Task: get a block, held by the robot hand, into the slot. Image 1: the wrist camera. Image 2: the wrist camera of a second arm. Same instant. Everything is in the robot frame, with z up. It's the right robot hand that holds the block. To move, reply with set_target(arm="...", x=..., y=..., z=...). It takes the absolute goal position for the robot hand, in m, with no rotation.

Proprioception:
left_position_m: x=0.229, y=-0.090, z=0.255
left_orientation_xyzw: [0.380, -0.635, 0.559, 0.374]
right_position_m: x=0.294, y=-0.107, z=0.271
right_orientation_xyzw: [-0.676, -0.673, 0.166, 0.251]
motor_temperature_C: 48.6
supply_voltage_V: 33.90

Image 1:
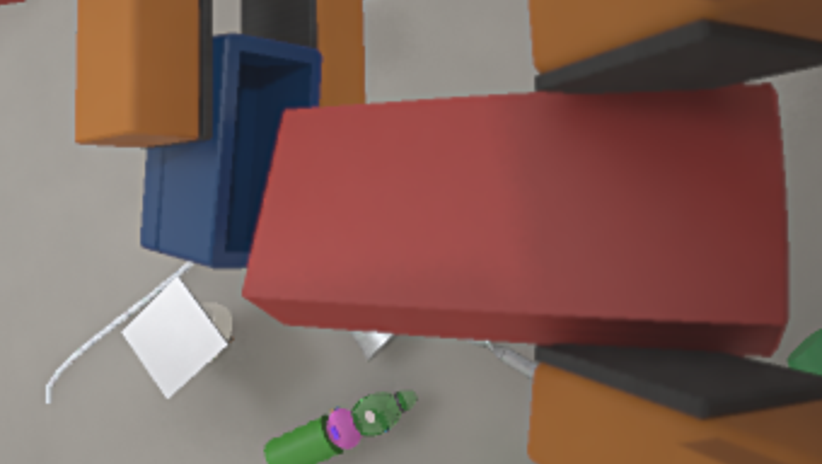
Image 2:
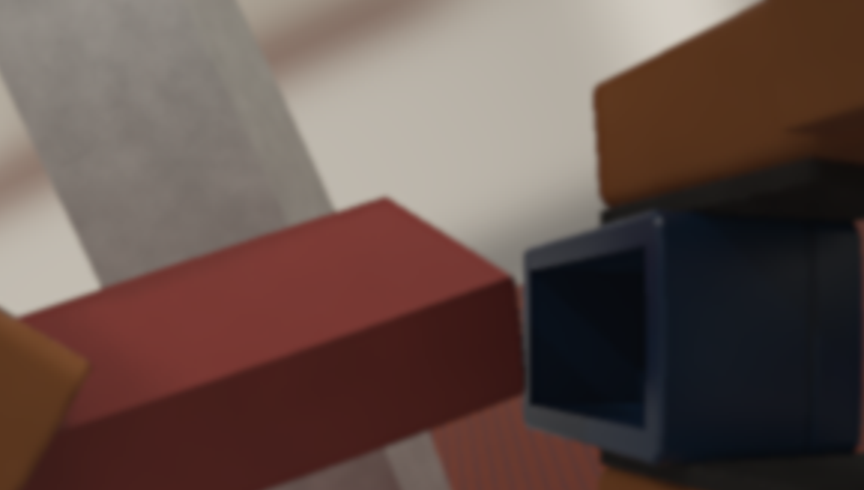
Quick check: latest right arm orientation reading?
[-0.676, -0.673, 0.166, 0.251]

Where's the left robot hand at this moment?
x=0.229, y=-0.090, z=0.255
